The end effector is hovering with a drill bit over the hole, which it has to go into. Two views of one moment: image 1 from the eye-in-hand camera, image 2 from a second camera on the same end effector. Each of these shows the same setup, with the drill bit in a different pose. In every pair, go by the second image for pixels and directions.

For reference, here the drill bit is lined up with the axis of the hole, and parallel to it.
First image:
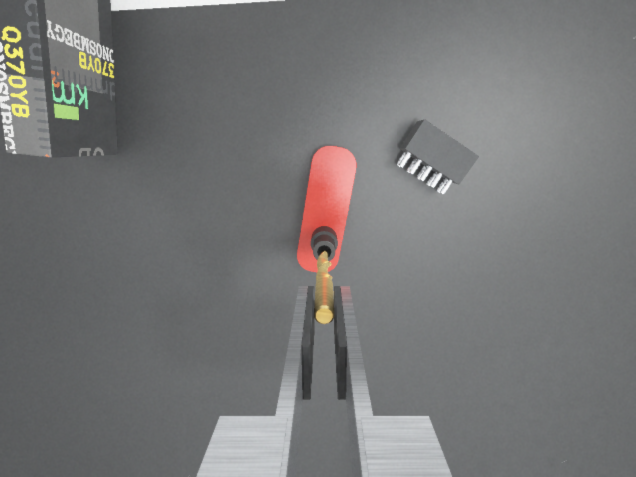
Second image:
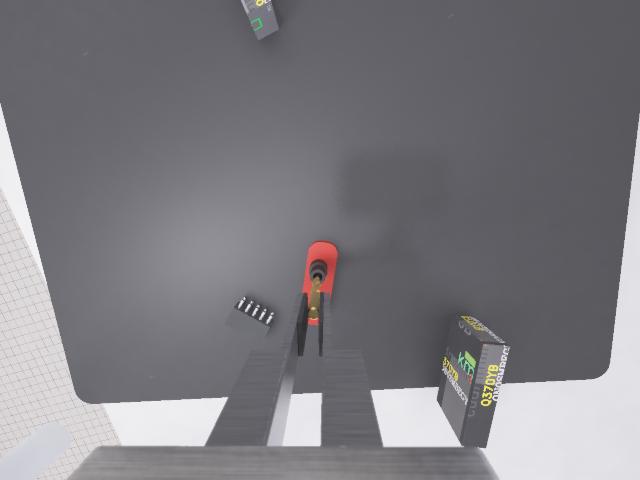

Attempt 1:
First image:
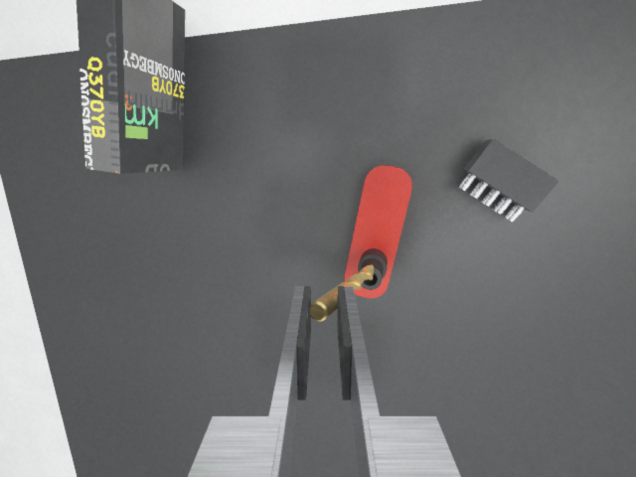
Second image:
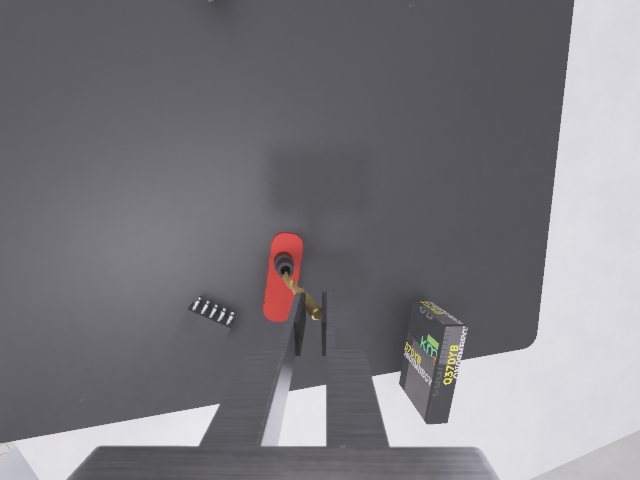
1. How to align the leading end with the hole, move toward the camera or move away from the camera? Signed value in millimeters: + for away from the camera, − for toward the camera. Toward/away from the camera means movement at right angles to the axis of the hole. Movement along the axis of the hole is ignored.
-4.4
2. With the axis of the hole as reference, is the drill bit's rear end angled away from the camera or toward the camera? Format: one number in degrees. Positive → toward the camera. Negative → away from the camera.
-6
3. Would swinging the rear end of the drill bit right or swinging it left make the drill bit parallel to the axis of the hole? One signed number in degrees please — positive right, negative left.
-12
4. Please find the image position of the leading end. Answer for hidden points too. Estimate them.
(285, 276)

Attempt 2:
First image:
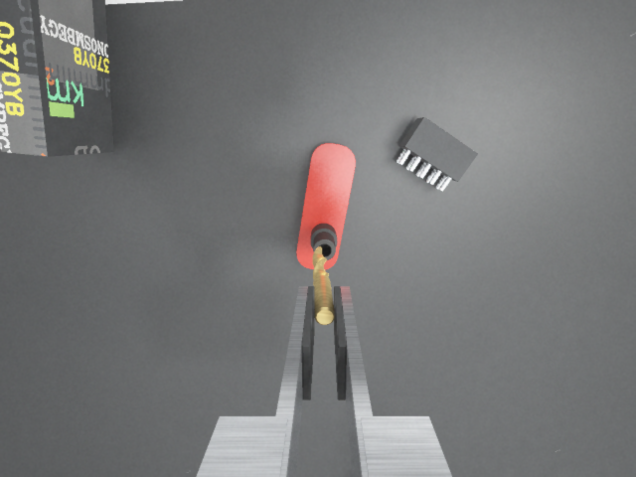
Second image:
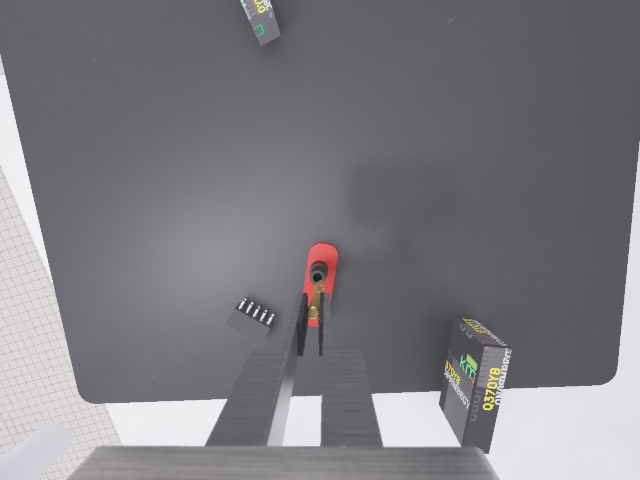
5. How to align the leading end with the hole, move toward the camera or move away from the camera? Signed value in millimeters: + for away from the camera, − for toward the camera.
-1.8
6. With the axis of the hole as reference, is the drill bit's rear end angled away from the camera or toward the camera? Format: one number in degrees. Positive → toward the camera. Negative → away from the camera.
2
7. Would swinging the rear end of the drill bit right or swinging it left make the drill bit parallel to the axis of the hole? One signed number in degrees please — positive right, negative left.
2
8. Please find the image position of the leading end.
(320, 284)

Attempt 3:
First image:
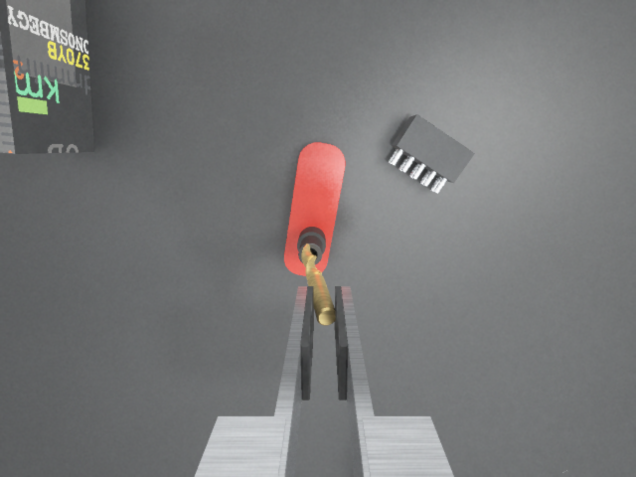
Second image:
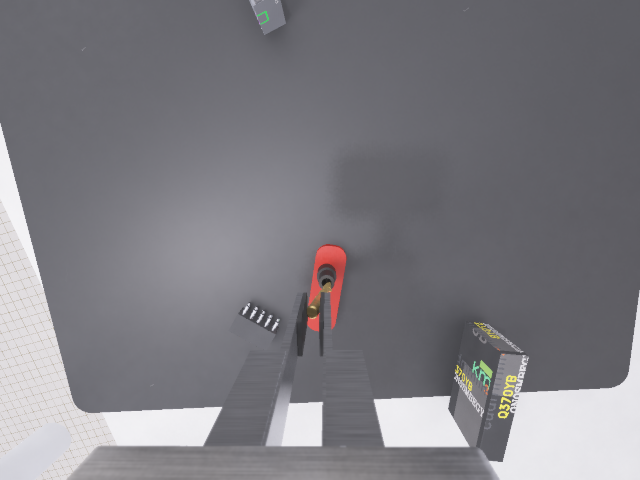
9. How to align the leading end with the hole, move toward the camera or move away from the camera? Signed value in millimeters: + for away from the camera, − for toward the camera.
-2.9
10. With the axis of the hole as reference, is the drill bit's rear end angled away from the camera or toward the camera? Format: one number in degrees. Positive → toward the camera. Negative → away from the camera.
5
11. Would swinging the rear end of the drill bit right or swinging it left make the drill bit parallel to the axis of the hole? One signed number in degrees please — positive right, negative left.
9
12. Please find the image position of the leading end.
(329, 286)

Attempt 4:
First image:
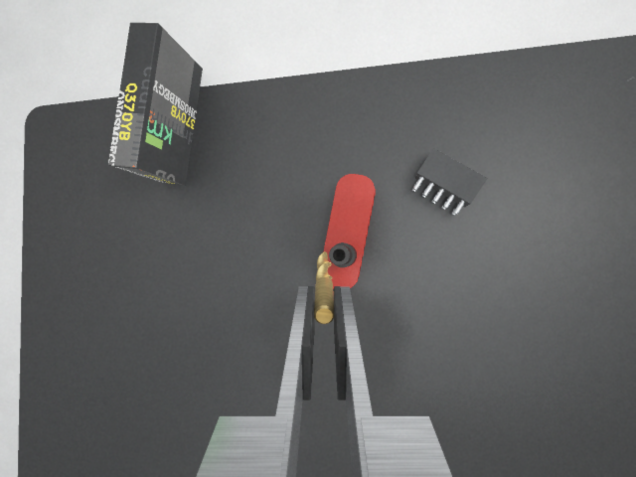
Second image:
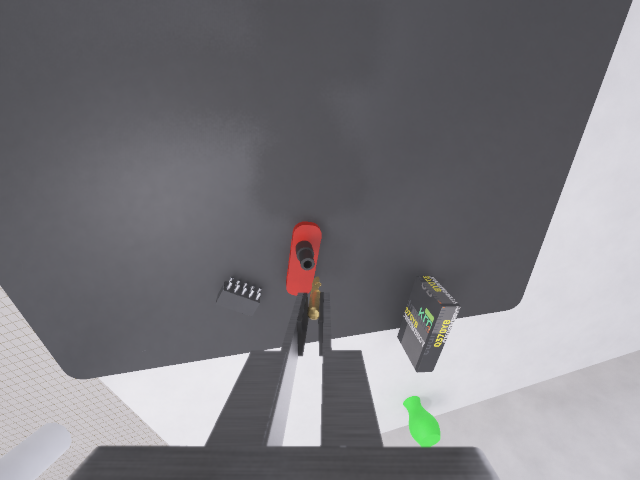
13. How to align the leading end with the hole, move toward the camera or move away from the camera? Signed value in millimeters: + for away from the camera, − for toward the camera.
1.0
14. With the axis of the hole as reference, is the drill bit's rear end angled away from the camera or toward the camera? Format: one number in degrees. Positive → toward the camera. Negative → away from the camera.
20
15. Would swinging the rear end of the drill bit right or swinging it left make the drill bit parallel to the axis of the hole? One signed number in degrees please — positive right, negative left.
7
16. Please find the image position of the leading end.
(317, 280)

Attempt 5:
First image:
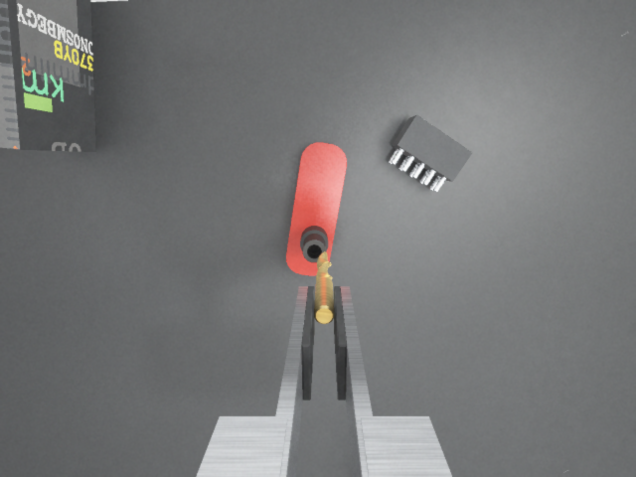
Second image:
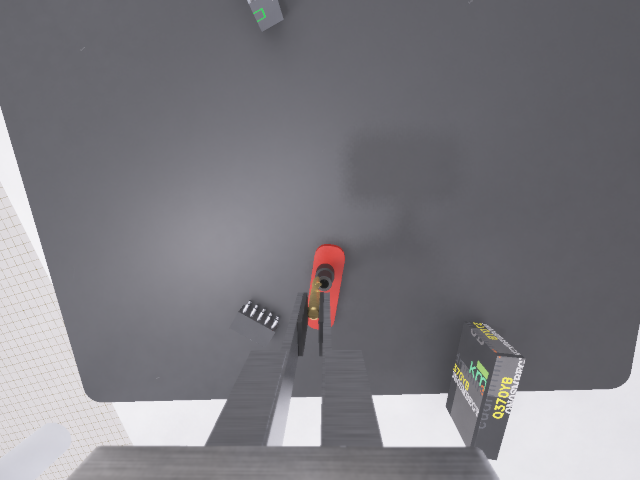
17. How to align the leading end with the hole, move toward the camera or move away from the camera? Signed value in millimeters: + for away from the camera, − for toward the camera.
2.4
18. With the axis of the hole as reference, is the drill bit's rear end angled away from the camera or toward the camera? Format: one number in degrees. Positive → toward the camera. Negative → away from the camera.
2
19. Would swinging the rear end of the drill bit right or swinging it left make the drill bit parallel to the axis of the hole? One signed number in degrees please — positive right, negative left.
-1
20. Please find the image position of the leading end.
(317, 280)
